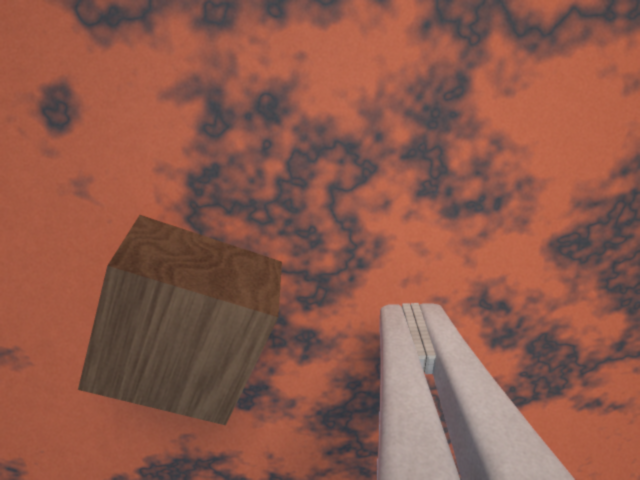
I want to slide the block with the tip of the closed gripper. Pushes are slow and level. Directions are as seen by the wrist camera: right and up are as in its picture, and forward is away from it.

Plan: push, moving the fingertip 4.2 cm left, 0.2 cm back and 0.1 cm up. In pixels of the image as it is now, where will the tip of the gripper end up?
[243, 308]

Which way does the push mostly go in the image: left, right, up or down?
left

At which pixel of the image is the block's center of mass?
[184, 323]

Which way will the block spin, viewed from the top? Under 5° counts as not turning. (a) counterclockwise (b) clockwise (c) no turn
a
